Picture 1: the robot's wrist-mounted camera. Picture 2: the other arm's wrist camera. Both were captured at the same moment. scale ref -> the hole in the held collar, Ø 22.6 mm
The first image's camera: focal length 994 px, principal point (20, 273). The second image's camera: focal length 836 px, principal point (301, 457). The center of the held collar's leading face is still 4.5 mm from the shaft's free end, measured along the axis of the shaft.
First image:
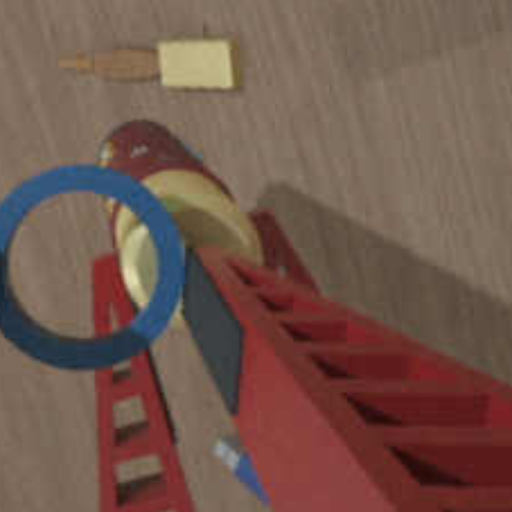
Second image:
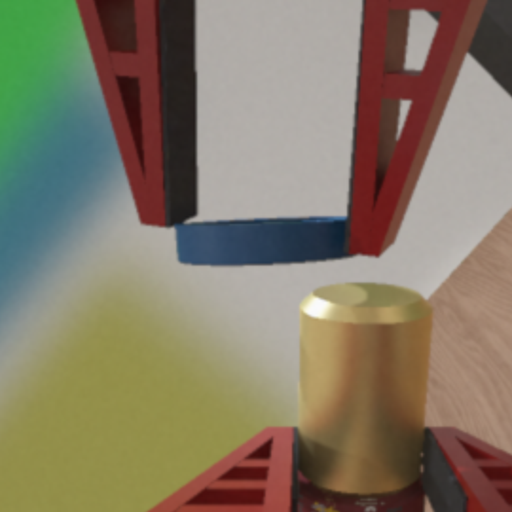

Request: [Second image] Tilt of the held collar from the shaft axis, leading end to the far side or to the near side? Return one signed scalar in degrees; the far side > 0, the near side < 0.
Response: -6

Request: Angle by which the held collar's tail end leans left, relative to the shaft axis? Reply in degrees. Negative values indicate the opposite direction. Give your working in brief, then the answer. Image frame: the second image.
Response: Leading end at (268, 257)
10 mm back along its center line: (265, 194)
If it were straight, that would be at (268, 195)
The difference has a component of 3.2 px left
At about 6.17 px/mm, that's 3.2 / 6.17 = 0.5 mm
Its tail end leans asin(0.5 / 10) = 3° that way, so its leading end points right
Answer: 3

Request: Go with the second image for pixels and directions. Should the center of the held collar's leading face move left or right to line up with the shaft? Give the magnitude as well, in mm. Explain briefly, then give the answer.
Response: Leading end at (268, 257), shaft at (367, 294)
Gap along the axis ≈ 4.5 mm
Pushed straight on, it lands at (268, 284)
Its miss has a component of 98.2 px left
Scale that way ≈ 6.06 px/mm
Offset = 98.2 / 6.06 = 16.2 mm
Answer: 16.2 mm right

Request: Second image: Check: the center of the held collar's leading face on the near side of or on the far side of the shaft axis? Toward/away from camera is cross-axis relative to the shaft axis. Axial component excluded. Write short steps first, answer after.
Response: The second image: leading end at (268, 257), shaft at (367, 294)
The first image: leading end at (82, 264), shaft at (193, 264)
Let g be the gap along the axis, d the offset away from the second image's camera, and s the offset to the right in the second image
s ≈ -16.2 mm
In the second image it looks 5.4 mm out along the axis: 0.98 g + 0.22 d + 0.01 s = 5.4
In the first image it looks -7.5 mm out along the axis: 0.24 g - 0.95 d + 0.2 s = -7.5
Solving: g = 4.4 mm, d = 5.6 mm
Answer: far side
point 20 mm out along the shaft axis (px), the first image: (210, 296)
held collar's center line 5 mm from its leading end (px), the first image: (79, 268)
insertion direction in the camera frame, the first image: [0.06, -0.22, 0.97]
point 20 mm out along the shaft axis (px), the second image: (372, 163)
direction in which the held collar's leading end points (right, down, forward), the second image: [0.04, 0.95, 0.30]
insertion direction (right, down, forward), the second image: [-0.01, 0.91, 0.41]
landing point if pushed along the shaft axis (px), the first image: (82, 258)

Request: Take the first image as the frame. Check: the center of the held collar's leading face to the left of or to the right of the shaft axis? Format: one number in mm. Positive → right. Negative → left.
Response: -17.2
